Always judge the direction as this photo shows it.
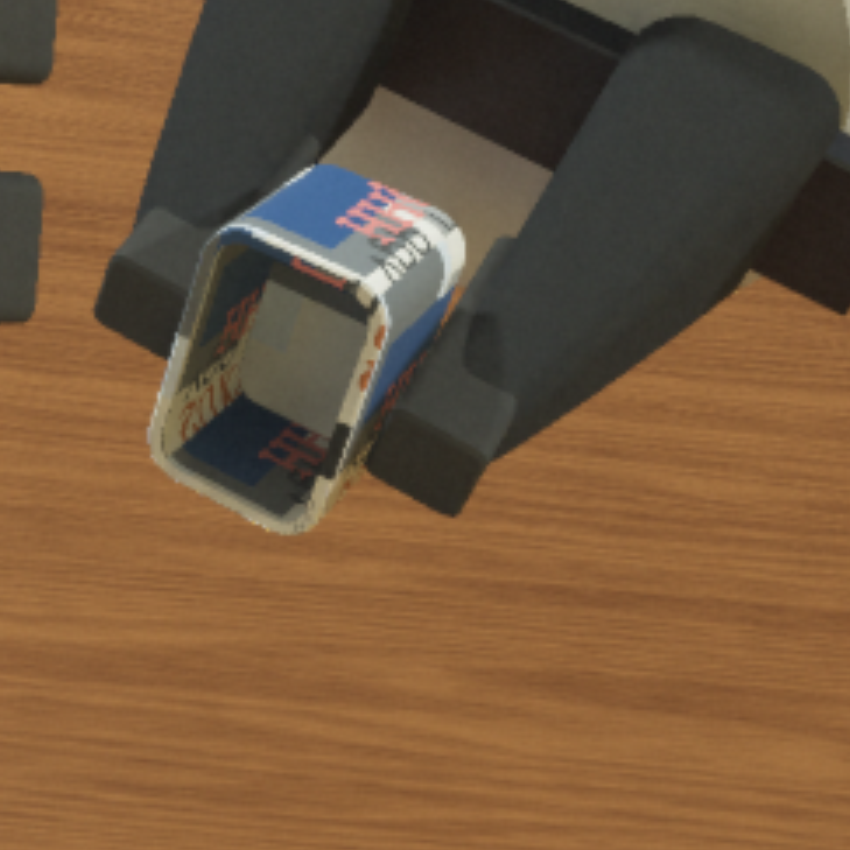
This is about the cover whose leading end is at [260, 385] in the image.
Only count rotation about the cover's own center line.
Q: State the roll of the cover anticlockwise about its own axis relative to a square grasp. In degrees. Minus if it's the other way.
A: 7
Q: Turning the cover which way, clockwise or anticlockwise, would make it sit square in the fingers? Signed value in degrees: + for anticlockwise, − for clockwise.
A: -7
